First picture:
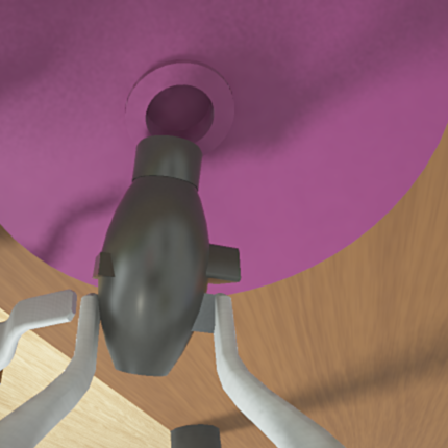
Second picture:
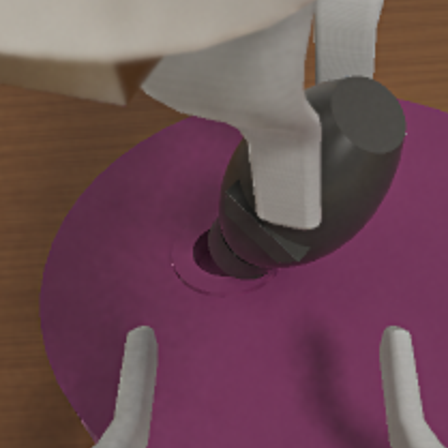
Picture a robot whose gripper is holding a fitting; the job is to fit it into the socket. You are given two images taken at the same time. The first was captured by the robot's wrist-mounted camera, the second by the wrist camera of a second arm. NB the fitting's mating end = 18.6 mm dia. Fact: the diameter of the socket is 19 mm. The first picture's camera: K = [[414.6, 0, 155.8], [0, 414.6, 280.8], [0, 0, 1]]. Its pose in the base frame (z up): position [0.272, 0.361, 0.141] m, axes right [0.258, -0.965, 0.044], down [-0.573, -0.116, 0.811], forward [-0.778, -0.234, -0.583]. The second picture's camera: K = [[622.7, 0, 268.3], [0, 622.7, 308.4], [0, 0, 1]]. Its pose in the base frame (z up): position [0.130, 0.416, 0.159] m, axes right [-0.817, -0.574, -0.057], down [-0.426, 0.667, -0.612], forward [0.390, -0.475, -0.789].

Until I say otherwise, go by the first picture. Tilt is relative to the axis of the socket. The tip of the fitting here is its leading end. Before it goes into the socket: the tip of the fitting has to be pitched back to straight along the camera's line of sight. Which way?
Away from the lens
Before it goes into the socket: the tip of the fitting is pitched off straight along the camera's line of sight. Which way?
Toward the lens
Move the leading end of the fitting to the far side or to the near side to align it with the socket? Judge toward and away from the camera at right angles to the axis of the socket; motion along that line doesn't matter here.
near side
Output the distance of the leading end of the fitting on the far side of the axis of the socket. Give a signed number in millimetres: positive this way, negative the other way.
5.3
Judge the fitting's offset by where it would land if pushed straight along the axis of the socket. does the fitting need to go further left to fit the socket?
no
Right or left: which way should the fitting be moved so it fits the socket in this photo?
right
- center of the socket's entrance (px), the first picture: [179, 117]
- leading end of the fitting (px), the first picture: [169, 149]
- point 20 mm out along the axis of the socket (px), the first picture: [185, 164]
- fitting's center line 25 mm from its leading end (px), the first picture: [158, 237]
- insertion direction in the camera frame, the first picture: [-0.04, -0.81, 0.58]
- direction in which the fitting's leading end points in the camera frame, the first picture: [0.13, -0.99, 0.07]
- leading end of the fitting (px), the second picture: [242, 246]
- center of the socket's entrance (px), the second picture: [228, 249]
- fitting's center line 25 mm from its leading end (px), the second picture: [281, 205]
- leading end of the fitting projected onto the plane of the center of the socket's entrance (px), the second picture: [244, 261]
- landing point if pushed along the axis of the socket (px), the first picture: [168, 136]
